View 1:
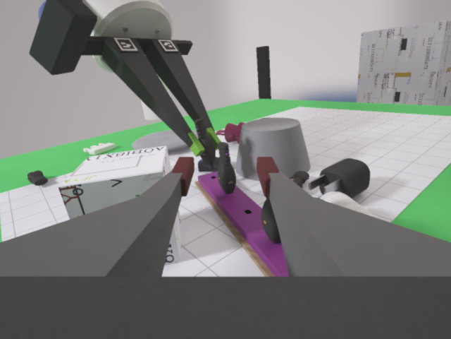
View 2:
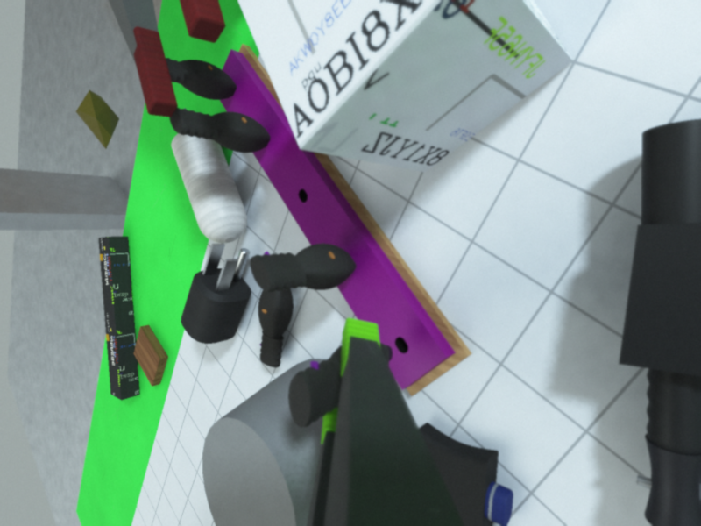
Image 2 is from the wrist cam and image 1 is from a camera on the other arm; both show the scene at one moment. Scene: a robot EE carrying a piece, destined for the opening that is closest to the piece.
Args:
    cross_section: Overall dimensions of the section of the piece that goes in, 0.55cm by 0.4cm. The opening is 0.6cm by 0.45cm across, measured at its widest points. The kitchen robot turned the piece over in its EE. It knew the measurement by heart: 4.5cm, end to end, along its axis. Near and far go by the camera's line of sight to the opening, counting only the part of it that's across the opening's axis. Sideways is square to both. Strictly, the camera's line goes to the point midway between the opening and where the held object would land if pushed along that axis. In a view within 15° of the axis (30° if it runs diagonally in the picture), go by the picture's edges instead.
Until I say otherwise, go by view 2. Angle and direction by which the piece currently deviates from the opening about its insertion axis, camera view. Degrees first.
40.2° clockwise
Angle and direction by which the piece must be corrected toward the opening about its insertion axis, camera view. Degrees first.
40.2° counterclockwise
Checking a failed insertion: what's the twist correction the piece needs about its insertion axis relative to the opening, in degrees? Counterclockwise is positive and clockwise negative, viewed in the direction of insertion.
40.2°
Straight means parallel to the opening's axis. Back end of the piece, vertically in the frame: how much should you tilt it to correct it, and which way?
3.6°, up
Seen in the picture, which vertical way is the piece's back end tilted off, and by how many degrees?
Down, 3.6°
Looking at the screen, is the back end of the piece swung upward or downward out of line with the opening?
downward
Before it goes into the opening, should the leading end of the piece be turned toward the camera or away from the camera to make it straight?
toward
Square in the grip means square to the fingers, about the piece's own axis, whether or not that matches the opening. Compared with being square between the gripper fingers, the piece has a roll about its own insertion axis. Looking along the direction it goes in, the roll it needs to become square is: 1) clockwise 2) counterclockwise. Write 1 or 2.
1
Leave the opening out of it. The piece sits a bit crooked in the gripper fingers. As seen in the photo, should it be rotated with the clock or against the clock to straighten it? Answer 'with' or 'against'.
with
